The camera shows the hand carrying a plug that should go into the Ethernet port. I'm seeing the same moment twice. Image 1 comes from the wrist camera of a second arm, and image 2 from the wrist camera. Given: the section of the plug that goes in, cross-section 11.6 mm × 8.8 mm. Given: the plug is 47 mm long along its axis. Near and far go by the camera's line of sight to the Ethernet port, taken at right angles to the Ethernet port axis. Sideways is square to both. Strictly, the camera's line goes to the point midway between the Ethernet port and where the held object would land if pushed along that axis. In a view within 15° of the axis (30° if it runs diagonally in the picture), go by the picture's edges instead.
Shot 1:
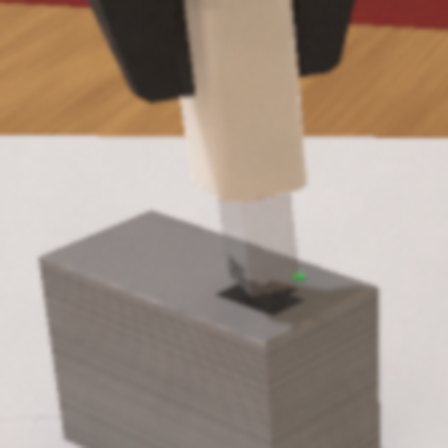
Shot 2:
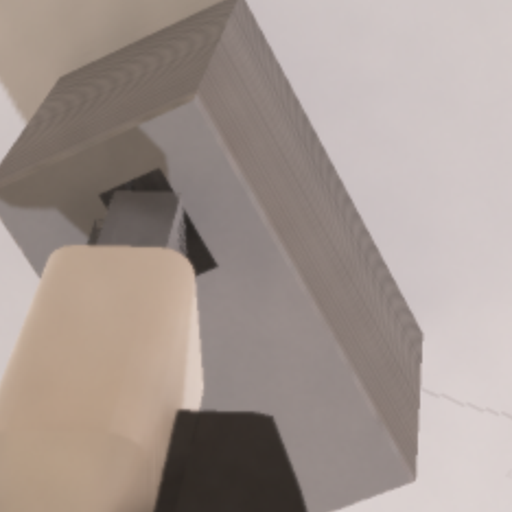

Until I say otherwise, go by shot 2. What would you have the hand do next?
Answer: Tilt the plug's rear end 3° left and 6° to the near side, pivoting on its tip. Turn it 27° counterclockwise, as seen from its rear end. Then guide it straight in.
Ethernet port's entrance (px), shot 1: (259, 297)
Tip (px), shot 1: (259, 282)
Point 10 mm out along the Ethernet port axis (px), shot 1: (255, 235)
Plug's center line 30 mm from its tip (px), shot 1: (237, 79)
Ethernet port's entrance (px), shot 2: (159, 231)
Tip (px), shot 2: (153, 240)
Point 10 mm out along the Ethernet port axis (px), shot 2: (140, 275)
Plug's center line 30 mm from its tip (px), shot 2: (97, 429)
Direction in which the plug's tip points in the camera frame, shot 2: [0.01, -0.59, 0.81]
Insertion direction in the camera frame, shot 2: [0.03, -0.50, 0.87]
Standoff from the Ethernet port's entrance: 2.6 mm
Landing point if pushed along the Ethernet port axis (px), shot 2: (157, 229)
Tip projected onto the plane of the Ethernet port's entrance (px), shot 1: (260, 297)
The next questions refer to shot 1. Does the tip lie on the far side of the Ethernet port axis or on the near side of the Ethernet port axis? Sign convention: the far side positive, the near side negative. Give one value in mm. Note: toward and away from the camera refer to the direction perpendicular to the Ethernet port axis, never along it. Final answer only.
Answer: -0.2
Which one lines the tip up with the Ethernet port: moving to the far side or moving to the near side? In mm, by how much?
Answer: Far side, 0.2 mm
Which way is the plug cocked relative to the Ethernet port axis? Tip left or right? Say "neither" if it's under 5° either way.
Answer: neither
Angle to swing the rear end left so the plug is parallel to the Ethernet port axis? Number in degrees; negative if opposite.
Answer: -3
